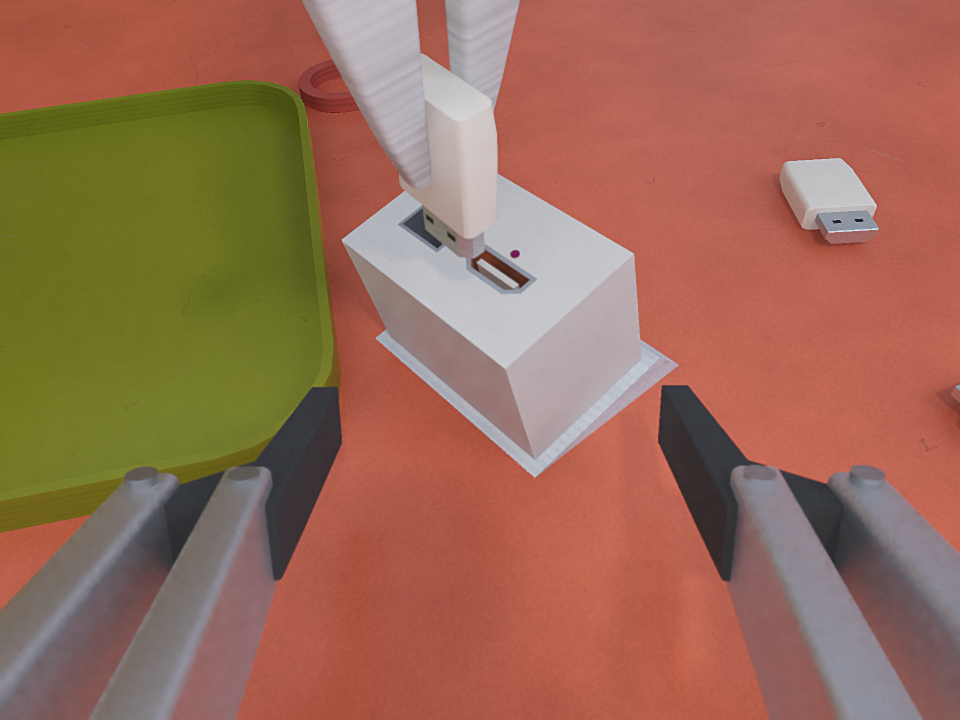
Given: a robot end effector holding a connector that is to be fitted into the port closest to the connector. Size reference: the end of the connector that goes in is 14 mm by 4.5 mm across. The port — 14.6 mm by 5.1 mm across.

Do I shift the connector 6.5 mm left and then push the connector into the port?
Not yet. That move goes the wrong way. Tilt the connector's rear end 10.0 degrees left and 3.1 degrees away from the camera, pivoting on its tip. Shift the connector 6.5 mm right. Then slide it straight in.
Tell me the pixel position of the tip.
(451, 238)
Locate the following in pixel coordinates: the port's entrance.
(496, 270)
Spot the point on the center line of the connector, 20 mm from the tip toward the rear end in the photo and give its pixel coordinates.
(444, 155)
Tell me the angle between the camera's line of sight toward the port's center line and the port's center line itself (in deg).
42.8
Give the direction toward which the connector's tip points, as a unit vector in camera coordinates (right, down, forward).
[0.03, 0.57, 0.82]
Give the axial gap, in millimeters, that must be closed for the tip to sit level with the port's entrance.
12.4 mm
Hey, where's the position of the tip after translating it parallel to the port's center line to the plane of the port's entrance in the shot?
(465, 280)
